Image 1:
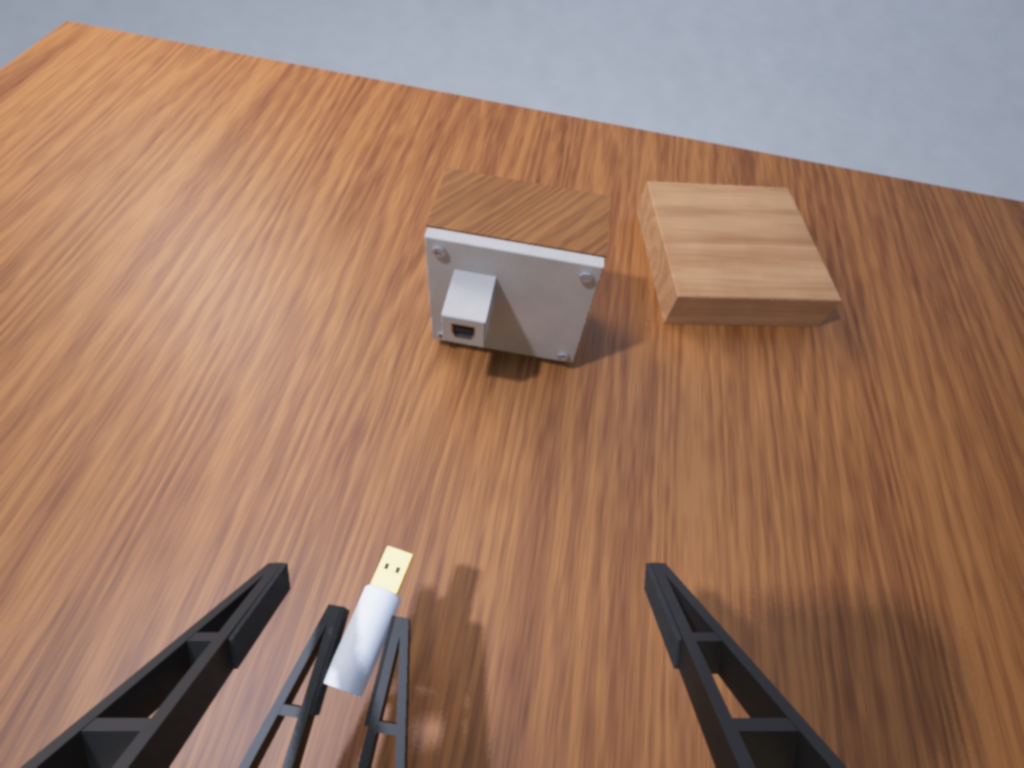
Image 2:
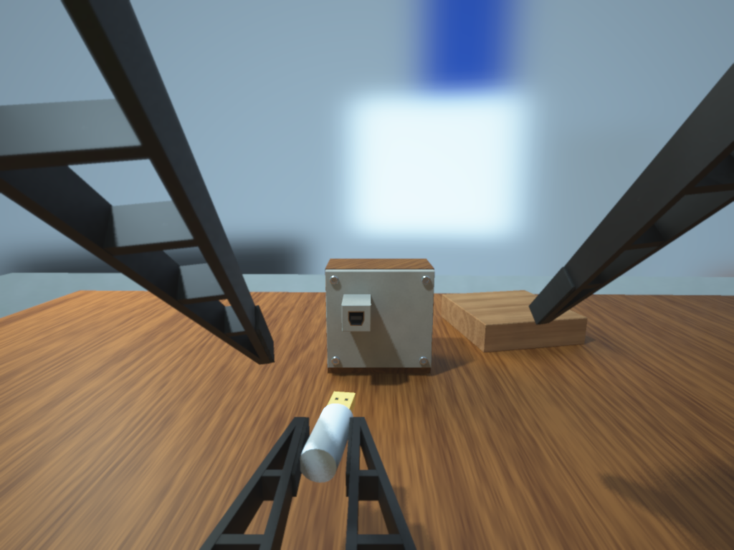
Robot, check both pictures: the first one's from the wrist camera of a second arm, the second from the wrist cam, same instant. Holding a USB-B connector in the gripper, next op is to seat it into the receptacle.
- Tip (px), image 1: (401, 553)
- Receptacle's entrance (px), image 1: (463, 331)
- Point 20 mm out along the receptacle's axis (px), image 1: (452, 374)
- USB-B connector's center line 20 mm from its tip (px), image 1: (372, 620)
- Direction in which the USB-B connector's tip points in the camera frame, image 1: [0.29, -0.77, 0.57]
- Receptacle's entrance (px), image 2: (356, 318)
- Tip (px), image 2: (344, 401)
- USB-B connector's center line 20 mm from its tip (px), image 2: (332, 430)
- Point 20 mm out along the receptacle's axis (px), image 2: (355, 330)
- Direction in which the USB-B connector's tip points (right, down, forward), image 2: [0.15, -0.17, 0.97]
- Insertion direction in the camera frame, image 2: [0.00, -0.22, 0.98]
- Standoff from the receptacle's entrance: 84.2 mm
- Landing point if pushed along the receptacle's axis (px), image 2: (352, 324)
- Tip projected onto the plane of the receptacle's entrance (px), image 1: (457, 336)
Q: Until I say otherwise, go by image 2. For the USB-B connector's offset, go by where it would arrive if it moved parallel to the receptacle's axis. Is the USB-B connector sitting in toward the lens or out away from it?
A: out
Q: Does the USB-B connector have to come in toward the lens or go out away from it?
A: in
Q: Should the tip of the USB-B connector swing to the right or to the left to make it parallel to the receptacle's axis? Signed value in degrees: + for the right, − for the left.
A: -9
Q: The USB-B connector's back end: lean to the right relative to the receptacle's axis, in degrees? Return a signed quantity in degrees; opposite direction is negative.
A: -9
